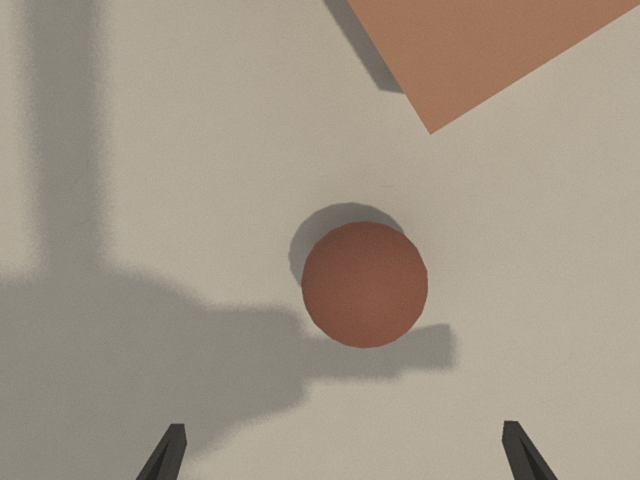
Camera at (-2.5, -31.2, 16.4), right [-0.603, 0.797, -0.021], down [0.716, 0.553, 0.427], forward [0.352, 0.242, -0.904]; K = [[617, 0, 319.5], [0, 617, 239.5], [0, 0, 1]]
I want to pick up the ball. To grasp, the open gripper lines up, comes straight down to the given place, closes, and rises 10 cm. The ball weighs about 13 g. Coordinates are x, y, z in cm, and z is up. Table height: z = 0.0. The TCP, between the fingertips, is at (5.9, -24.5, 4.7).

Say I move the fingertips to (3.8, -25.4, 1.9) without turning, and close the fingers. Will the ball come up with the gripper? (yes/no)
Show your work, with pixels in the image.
Open fingertips: (220, 298) and (507, 293)
Their height above the table: 1.9 cm
Way in: clear.
The fingers overlap it by 1.5 cm from their tips.
Width at the pads: 3.3 cm
Once gripped, the pads press on it about 10° from head-on.
Weight: about 13 g
Center of mass: (364, 284), 0.3 cm horizontally from the middle of where it's gripped
The pads can hold that.
Answer: yes

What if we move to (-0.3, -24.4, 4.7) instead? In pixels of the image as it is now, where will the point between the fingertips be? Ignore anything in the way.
(524, 258)

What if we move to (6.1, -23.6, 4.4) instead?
(364, 446)

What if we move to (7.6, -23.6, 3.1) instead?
(328, 444)

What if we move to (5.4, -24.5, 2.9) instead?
(352, 375)
